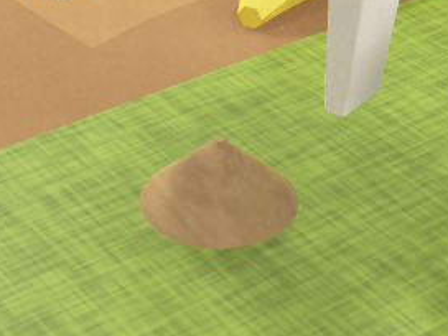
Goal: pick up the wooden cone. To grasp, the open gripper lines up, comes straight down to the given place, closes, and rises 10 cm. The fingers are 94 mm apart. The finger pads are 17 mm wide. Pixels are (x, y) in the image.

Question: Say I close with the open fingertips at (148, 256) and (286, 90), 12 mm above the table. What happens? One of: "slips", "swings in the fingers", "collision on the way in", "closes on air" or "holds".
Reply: slips
